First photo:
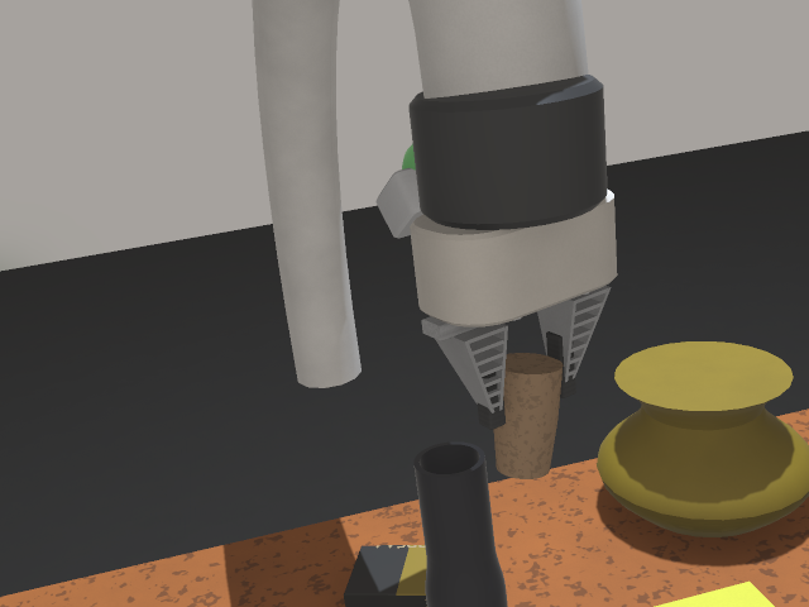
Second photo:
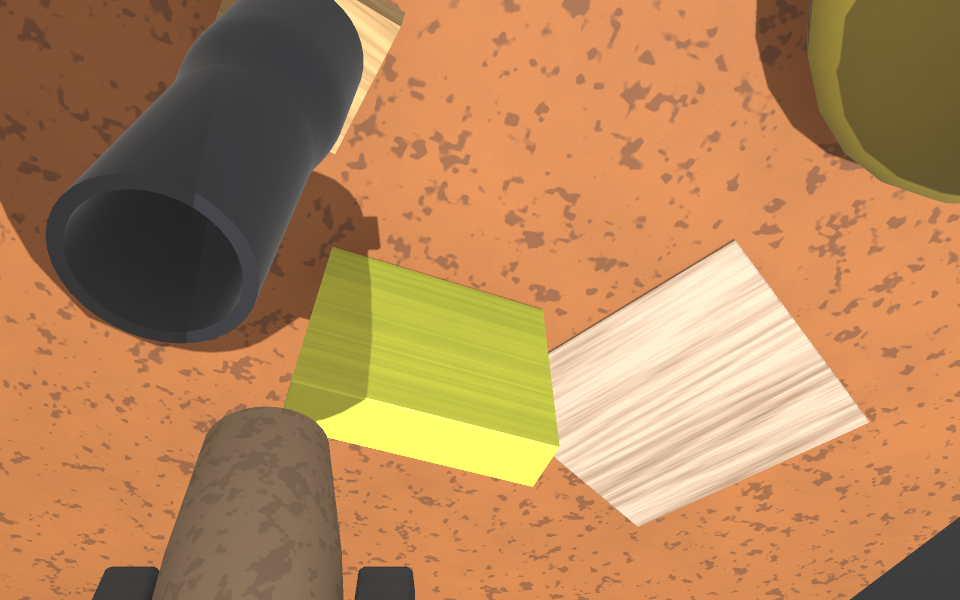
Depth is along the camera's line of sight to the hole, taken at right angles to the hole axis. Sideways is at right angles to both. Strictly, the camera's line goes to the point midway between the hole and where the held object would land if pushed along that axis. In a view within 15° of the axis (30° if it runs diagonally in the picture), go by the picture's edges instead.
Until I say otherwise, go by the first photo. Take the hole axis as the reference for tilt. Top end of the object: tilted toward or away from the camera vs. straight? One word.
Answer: away
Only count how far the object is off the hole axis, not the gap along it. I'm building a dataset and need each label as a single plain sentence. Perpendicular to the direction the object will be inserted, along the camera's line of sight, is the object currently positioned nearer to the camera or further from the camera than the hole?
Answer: It is positioned nearer to the camera.
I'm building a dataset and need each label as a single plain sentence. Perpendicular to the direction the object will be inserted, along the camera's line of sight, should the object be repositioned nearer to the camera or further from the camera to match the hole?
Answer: It should be repositioned further from the camera.
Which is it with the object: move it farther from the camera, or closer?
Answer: Move it farther from the camera, 23 mm.
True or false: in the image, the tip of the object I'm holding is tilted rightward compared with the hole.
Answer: False
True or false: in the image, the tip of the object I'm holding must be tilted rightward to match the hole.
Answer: True
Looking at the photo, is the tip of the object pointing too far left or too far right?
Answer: It's pointing too far left.
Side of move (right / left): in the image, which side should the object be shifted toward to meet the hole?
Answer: Left
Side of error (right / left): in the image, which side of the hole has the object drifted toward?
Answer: Right
